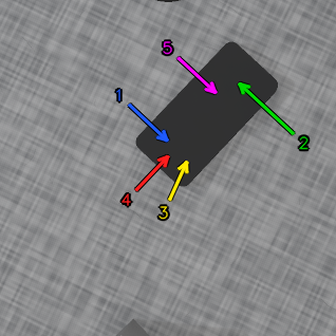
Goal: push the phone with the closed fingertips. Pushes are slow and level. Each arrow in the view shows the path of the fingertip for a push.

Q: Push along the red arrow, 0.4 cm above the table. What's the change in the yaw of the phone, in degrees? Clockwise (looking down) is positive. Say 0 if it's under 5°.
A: 0
